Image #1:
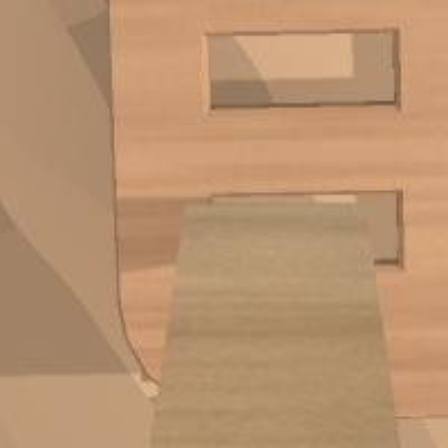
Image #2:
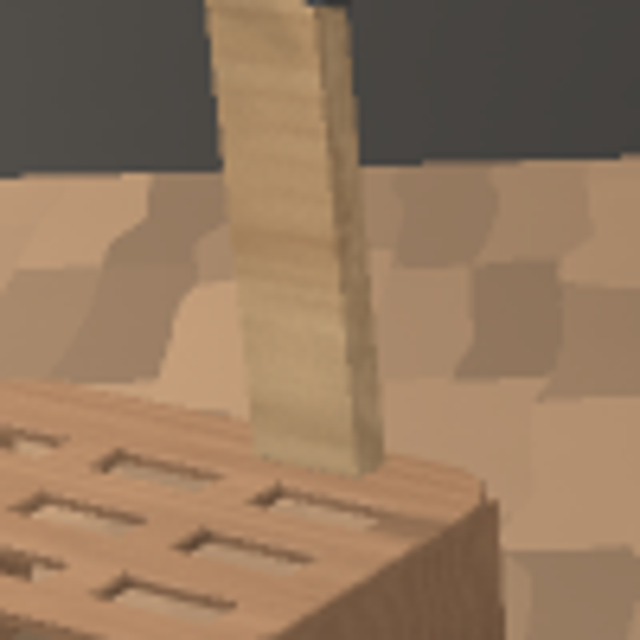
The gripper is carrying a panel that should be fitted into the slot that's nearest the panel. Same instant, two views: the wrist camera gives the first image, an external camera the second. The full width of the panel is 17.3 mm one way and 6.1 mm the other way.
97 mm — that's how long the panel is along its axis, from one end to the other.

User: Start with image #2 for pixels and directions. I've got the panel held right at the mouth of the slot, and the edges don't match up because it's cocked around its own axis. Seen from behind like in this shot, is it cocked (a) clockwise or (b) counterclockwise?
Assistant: a
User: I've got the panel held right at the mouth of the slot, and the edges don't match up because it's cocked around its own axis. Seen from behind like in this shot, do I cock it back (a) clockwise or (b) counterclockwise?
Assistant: b
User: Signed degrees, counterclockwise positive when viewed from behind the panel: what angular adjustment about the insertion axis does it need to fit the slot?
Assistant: +2
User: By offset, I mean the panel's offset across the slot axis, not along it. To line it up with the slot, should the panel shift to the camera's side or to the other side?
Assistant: the other side
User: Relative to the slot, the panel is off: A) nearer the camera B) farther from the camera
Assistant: A
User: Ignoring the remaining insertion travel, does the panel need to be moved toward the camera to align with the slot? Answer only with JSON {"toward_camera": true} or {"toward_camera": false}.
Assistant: {"toward_camera": false}
